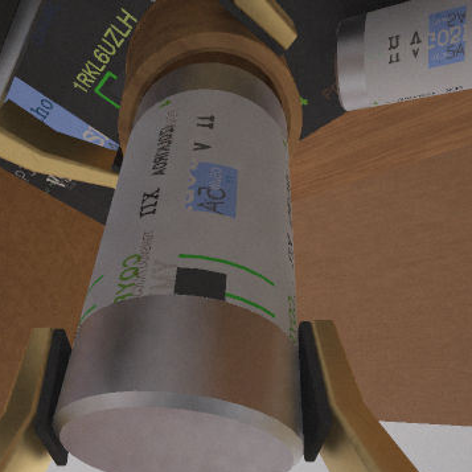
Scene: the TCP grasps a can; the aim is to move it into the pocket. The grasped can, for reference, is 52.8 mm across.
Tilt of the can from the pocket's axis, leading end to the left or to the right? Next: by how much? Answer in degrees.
right, 6.7°
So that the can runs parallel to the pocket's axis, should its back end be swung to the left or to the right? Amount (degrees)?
right, 6.7°
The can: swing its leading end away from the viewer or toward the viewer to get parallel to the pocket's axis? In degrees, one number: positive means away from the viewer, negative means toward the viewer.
+6.5
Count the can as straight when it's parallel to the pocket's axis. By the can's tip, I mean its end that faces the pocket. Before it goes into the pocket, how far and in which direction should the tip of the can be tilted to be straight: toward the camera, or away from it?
6.5° away from the camera
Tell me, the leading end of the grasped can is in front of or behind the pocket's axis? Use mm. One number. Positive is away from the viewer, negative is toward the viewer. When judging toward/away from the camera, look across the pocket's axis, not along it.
-2.6
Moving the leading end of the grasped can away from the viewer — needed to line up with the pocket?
yes
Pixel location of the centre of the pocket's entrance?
(209, 134)
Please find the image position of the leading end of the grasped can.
(209, 136)
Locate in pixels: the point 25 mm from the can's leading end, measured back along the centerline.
(204, 183)
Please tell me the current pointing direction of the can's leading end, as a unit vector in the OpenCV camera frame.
[0.10, -0.82, 0.57]
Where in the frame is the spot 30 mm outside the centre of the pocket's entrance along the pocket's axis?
(213, 179)
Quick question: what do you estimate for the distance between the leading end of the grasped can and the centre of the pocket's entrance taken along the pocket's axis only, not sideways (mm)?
6.5 mm
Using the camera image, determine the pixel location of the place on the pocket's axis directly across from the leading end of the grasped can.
(210, 143)
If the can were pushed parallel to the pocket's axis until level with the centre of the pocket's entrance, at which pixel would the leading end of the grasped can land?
(208, 128)
